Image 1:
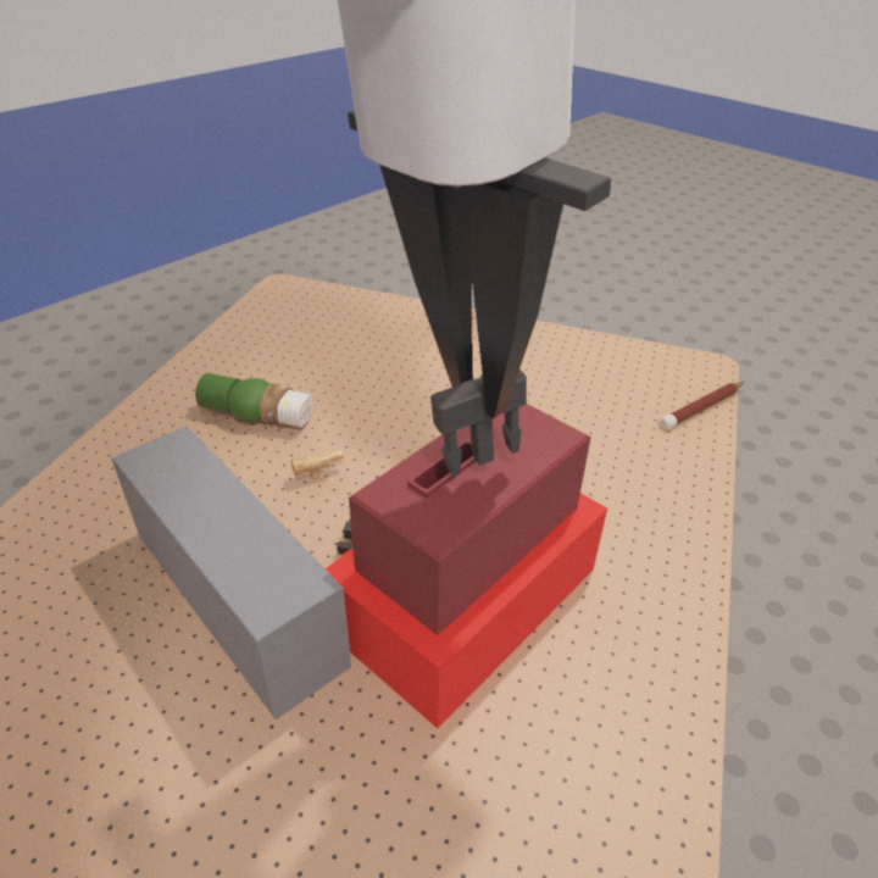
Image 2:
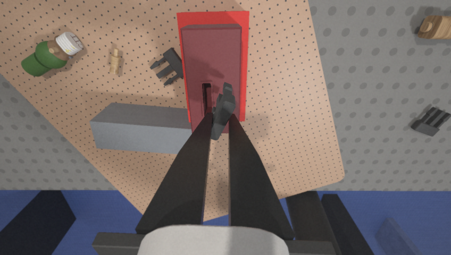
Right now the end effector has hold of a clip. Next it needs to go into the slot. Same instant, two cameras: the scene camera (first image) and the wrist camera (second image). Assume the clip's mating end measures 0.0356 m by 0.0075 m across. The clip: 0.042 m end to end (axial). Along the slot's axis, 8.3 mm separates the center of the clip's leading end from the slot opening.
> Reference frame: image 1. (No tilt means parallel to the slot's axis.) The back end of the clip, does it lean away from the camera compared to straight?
No
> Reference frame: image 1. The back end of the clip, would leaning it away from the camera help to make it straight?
Yes
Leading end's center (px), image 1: (483, 458)
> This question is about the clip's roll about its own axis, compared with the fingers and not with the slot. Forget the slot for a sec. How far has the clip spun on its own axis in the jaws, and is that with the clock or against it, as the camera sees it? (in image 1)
20 degrees with the clock
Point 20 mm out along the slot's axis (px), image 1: (448, 430)
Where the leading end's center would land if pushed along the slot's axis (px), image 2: (221, 94)
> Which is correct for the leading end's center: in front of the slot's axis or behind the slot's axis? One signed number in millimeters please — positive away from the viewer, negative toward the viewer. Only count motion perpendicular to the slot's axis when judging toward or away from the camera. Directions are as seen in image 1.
-4.0
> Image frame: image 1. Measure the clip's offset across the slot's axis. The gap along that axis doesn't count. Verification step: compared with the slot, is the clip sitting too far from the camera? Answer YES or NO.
NO
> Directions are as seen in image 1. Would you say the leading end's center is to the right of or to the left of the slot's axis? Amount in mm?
Right, 15.5 mm
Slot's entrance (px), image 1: (447, 464)
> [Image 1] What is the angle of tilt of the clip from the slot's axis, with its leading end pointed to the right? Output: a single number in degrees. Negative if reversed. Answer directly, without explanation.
5
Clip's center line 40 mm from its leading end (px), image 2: (220, 121)
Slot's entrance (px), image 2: (207, 100)
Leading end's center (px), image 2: (221, 97)
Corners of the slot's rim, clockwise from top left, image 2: (201, 83), (210, 83), (212, 116), (204, 117)
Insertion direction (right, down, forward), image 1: [-0.02, 0.77, 0.64]
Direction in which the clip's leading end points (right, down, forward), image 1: [0.08, 0.72, 0.69]
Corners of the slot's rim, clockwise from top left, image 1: (411, 480), (467, 441), (481, 449), (426, 490)
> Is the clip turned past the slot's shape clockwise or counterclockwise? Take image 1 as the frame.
clockwise
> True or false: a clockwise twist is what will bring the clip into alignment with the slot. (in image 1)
False
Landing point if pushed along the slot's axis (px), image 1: (482, 472)
